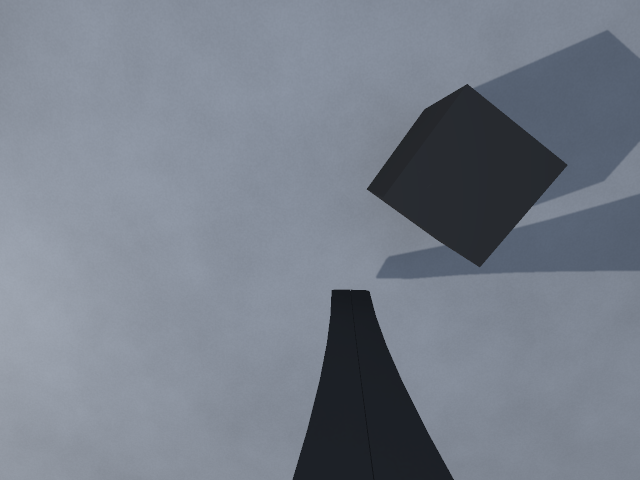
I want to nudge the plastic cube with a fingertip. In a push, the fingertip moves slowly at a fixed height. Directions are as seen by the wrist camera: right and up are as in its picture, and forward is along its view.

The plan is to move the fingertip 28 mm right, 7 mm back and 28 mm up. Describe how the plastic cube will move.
It slides, and turns counterclockwise by about 15° (seen from above).

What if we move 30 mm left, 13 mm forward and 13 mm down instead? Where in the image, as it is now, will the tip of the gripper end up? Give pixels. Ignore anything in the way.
[274, 322]
